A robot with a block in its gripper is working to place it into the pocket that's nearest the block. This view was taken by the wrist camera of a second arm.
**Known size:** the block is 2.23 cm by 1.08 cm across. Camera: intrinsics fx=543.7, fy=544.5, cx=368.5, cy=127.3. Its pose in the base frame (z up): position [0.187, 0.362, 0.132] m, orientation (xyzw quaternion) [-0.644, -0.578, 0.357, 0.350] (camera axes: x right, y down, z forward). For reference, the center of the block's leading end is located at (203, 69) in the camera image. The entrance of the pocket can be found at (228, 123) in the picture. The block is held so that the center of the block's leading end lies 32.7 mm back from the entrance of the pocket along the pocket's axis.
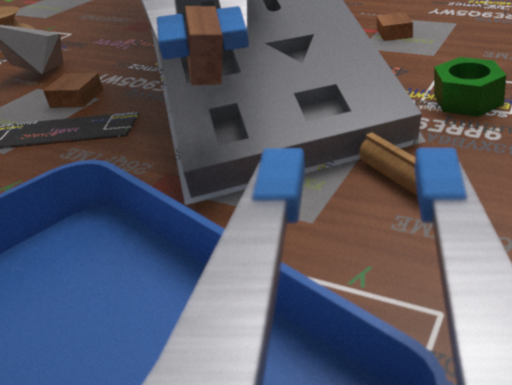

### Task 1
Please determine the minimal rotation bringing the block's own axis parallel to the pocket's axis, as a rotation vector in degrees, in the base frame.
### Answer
[8, 6, -2]

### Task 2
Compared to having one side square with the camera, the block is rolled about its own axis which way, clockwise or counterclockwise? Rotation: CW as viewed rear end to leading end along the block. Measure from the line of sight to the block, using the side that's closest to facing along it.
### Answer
counterclockwise

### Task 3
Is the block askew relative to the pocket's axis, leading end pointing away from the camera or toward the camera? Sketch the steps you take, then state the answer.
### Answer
Leading end at (203, 69)
20 mm back along its center line: (203, 21)
If it were straight, that would be at (193, 23)
The difference has a component of 1.9 px away from the camera
At about 1.49 px/mm, that's 1.9 / 1.49 = 1.3 mm
Its rear end leans asin(1.3 / 20) = 4° that way, so its leading end points toward the camera
Answer: toward

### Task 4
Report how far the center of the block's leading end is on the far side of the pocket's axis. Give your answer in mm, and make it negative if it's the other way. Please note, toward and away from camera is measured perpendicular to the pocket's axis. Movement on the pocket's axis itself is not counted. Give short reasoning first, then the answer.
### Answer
Leading end at (203, 69), pocket at (228, 123)
Gap along the axis ≈ 32.7 mm
Pushed straight in, it lands at (217, 131)
Its miss has a component of 6.5 px toward the camera
Scale that way ≈ 1.57 px/mm
Offset = 6.5 / 1.57 = 4.1 mm
Answer: -4.1

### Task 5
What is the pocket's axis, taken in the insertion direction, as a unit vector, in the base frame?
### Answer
[-0.23, -0.07, -0.97]

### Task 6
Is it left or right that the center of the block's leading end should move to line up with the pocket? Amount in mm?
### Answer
5.2 mm right

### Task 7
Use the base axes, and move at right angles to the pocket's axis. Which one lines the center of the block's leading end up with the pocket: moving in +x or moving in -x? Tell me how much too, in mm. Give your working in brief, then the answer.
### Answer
Move right ≈ 5.2 mm, along [-0.24, 0.97, -0.01]
Move away from the camera ≈ 4.1 mm, along [-0.94, -0.23, 0.24]
x: 5.2 × -0.24 + 4.1 × -0.94 = -5.1 mm
Answer: 5.1 mm -x

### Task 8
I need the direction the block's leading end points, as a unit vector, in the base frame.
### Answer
[-0.12, -0.21, -0.97]
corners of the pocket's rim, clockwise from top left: (208, 108), (237, 102), (249, 138), (218, 145)
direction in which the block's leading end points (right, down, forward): [-0.17, 0.79, 0.58]
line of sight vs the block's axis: 59°
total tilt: 10°
